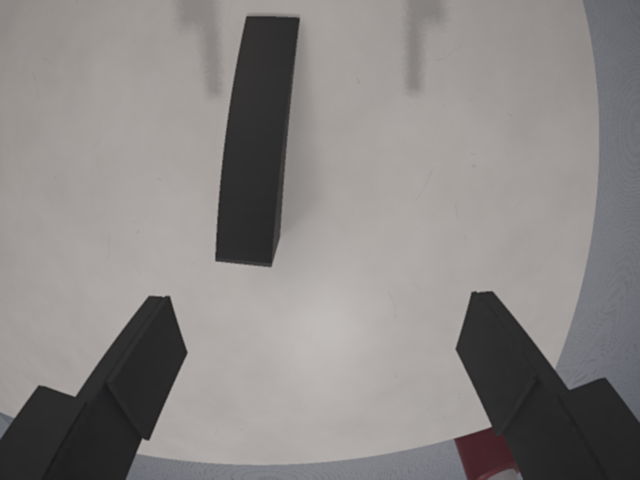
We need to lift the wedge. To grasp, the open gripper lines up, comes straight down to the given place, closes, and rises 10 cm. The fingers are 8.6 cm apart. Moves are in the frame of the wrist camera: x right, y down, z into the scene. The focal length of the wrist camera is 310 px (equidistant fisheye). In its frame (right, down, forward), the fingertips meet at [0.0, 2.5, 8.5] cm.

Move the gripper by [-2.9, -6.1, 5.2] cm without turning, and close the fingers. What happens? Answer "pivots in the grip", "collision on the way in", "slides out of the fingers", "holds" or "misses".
holds

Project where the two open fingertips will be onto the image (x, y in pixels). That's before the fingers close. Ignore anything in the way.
[173, 169] and [351, 161]

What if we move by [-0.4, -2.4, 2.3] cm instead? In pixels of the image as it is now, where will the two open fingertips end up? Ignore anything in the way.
[193, 245] and [427, 242]

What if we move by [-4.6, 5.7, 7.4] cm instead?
[172, 377] and [314, 386]

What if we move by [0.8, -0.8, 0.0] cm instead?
[202, 302] and [487, 295]

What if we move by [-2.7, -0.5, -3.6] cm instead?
[29, 329] and [416, 358]

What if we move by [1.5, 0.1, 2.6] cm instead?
[244, 312] and [466, 305]

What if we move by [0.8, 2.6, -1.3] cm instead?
[198, 423] and [493, 410]

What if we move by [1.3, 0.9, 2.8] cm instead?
[242, 332] and [459, 325]

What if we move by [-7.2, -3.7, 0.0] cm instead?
[32, 212] and [221, 198]
